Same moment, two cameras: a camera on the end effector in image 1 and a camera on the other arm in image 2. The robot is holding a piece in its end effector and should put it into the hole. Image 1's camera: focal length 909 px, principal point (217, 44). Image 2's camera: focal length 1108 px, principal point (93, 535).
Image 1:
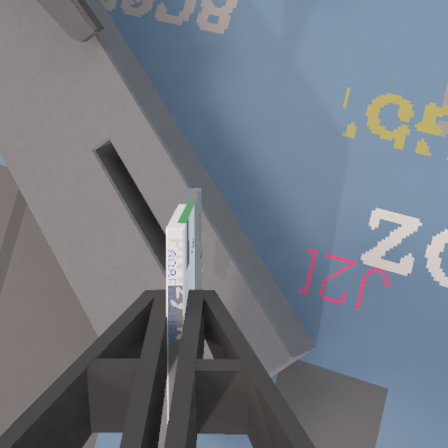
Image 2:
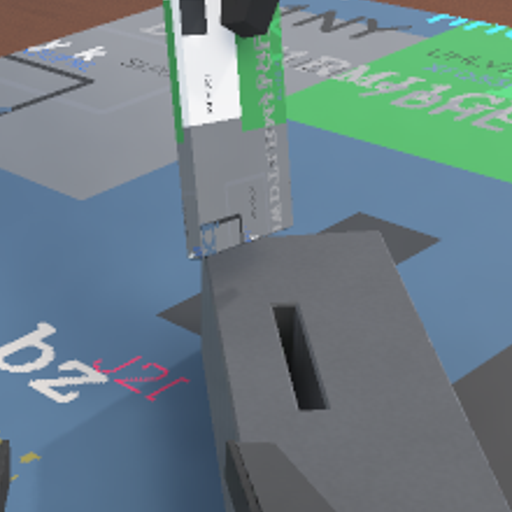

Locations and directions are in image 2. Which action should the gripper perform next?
Tilt the piece's back end 6.7° to the right and 17.5° toward the viewer, pivoting on its leading end. Twist it 34.6° anticlockwise, as seen from its back end. Shift the piece 7.3 mm to the right and 14.0 mm toward the viewer. Then push it straight in.
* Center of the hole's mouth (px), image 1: (137, 206)
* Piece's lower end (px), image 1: (195, 267)
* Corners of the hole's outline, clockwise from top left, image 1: (94, 149), (108, 139), (183, 267), (168, 278)
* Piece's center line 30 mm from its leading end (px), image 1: (177, 327)
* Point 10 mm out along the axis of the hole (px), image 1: (114, 203)
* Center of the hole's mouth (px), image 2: (297, 352)
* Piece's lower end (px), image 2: (243, 242)
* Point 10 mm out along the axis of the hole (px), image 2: (302, 277)
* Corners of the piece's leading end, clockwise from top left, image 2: (187, 259), (279, 227), (293, 226), (202, 259)
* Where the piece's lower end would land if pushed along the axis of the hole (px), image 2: (242, 297)
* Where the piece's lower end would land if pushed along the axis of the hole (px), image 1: (210, 267)
